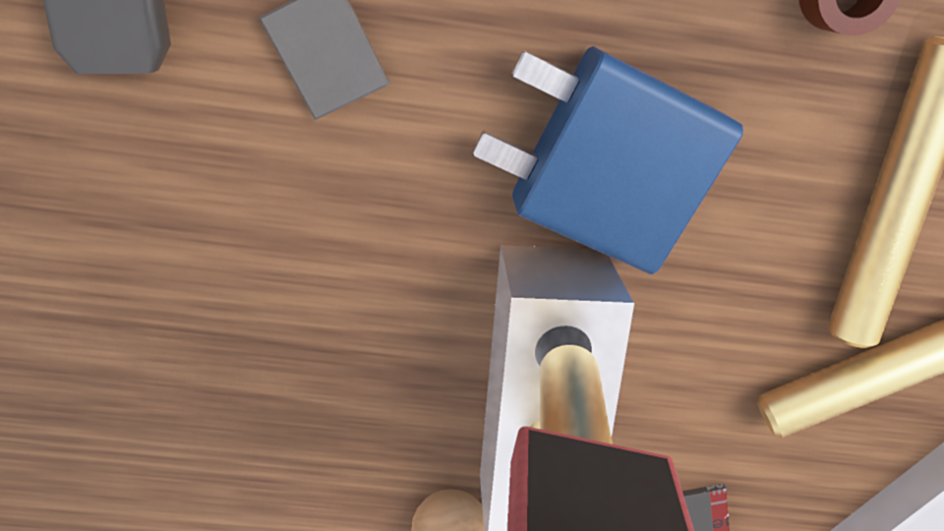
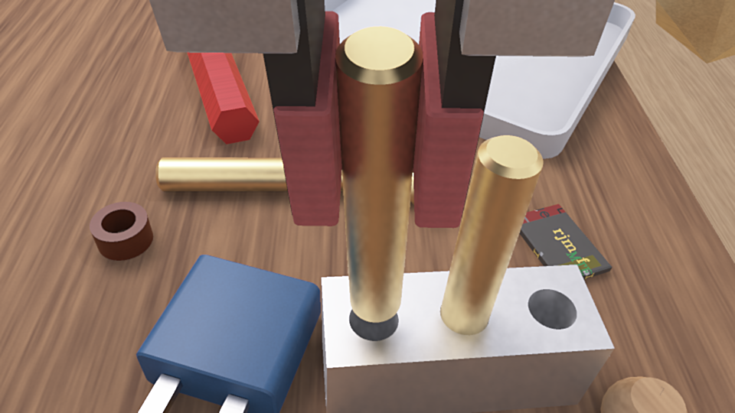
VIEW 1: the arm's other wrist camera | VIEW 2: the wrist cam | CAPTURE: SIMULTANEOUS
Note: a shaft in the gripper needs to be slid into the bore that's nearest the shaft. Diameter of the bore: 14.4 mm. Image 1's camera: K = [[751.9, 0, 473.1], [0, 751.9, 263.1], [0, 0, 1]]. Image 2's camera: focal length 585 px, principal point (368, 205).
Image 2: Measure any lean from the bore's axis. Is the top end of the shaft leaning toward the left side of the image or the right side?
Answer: Left side
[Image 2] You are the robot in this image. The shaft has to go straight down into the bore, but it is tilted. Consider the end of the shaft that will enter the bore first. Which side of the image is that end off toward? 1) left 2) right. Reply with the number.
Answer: 2
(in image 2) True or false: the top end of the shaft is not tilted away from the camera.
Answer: True
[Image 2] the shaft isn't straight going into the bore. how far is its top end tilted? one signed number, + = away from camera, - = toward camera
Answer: -8°
